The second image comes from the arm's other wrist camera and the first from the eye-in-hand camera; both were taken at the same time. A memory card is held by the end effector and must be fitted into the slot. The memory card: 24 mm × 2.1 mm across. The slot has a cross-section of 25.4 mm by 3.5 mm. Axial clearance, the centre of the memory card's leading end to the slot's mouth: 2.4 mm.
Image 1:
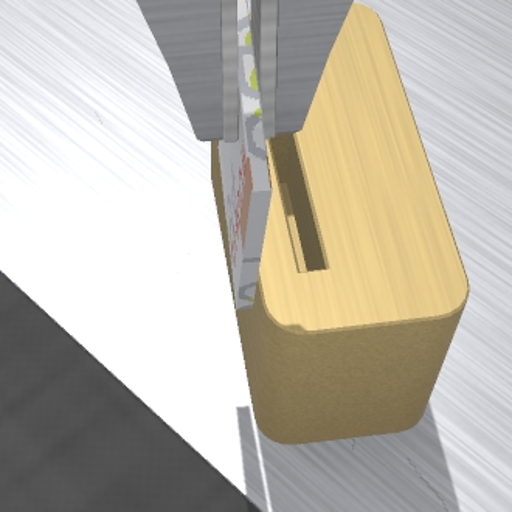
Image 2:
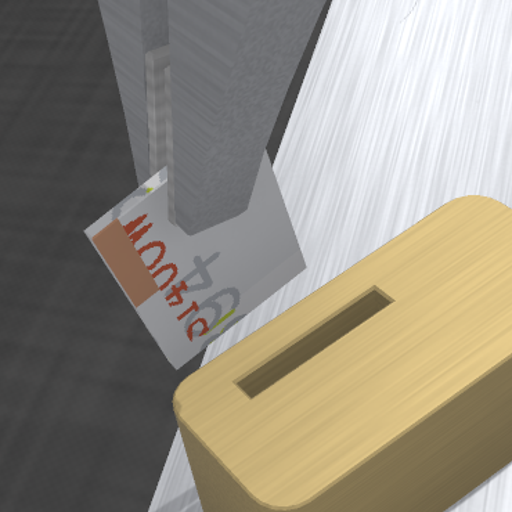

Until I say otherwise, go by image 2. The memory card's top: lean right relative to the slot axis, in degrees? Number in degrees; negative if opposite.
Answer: -9
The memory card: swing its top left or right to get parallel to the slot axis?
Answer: Right
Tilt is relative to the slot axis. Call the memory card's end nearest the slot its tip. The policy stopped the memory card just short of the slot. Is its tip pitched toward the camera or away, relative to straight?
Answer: Its tip is pitched away from the camera.
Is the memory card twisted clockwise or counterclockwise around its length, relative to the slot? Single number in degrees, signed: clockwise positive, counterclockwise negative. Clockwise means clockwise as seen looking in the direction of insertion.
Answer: 2
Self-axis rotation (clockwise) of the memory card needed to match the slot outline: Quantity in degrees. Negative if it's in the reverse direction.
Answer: -2
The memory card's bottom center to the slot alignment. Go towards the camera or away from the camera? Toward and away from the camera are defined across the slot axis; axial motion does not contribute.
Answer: Towards
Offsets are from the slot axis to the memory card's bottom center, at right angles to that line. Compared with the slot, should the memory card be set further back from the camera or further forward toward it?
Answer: Further forward
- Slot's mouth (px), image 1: (295, 194)
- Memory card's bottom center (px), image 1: (234, 226)
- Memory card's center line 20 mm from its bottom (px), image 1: (242, 148)
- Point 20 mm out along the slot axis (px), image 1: (306, 89)
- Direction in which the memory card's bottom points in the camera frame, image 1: [0.04, 0.36, 0.93]
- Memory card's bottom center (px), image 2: (237, 315)
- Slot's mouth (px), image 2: (314, 340)
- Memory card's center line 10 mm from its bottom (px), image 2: (218, 276)
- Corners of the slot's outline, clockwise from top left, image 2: (235, 381), (374, 287), (391, 300), (251, 396)
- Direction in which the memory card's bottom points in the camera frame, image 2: [0.38, 0.46, 0.80]
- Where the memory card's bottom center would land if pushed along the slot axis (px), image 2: (239, 326)
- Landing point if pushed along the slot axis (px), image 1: (234, 237)
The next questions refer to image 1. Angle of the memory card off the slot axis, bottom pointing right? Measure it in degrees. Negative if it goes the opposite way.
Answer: -2
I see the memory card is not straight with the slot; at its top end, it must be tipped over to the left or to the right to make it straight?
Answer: It must be tipped to the left.
